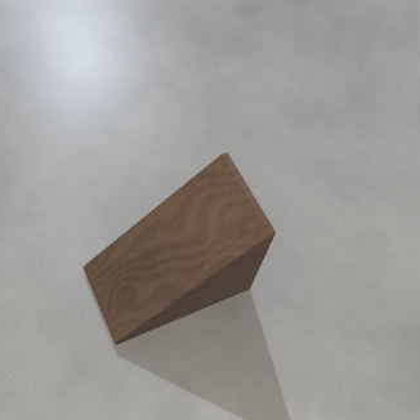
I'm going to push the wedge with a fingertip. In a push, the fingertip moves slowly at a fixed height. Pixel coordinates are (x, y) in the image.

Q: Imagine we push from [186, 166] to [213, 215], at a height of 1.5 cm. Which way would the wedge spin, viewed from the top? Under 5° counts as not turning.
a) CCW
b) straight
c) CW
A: c
